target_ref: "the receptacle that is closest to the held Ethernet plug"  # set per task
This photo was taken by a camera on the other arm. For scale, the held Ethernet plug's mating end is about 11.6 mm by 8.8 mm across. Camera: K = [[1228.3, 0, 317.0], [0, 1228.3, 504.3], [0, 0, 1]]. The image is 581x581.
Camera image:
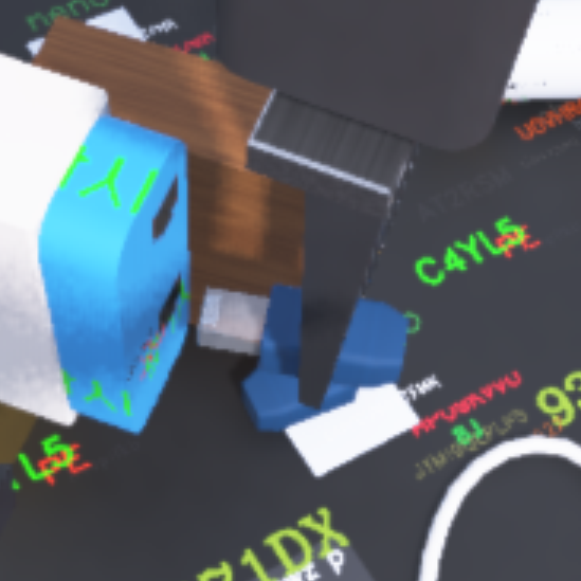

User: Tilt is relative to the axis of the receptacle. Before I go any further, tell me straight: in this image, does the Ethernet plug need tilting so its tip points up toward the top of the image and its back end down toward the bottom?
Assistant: Yes

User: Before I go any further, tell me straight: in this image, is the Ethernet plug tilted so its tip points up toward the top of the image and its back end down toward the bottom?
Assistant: No

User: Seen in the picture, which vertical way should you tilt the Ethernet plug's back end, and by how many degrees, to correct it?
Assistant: Down, 9°
